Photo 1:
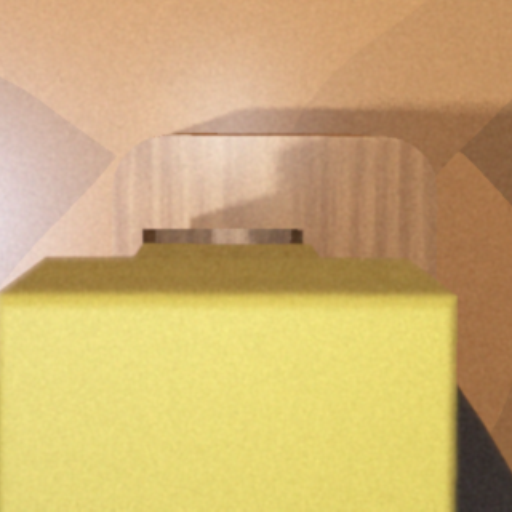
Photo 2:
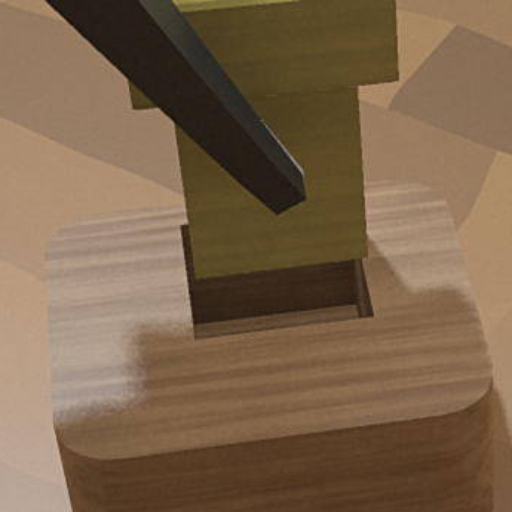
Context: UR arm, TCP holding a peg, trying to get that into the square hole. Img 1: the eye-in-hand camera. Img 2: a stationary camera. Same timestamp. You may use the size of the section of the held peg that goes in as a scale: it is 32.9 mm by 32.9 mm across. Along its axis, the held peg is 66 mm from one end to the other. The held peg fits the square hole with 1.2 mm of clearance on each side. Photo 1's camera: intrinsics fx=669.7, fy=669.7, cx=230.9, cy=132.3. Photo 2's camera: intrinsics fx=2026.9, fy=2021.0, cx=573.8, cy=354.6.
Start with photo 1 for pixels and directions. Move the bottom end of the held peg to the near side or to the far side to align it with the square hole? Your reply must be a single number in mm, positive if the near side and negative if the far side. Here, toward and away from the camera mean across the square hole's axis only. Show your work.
Photo 1: tip at (226, 325), square hole at (222, 308)
Photo 2: tip at (273, 218), square hole at (275, 269)
Let g be the gap along the axis, d the offset away from photo 1's camera, and s the offset to the right in photo 1
s ≈ 0.8 mm
In photo 1 it looks 3.2 mm out along the axis: 0.27 g + 0.96 d - 0.01 s = 3.2
In photo 2 it looks 10.1 mm out along the axis: 0.75 g - 0.03 d - 0.66 s = 10.1
Solving: g = 14.1 mm, d = -0.6 mm
Answer: -0.6

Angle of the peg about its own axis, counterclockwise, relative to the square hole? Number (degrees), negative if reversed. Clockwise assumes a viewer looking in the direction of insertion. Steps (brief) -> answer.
Across its tip, its midline runs from (149, 325) to (303, 325)
Matched to the square hole, that would run from (149, 325) to (303, 325)
So it's rolled about 0°
Answer: 0
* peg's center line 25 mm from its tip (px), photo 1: (226, 372)
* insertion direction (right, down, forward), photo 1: [-0.01, -0.01, 1.00]
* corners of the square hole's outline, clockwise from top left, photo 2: (180, 224), (349, 204), (374, 316), (194, 339)
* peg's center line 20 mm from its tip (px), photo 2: (265, 137)
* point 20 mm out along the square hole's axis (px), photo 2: (267, 193)
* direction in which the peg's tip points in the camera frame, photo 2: [-0.02, 0.72, 0.69]
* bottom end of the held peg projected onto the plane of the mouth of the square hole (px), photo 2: (278, 272)
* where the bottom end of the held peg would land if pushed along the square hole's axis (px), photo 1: (226, 305)
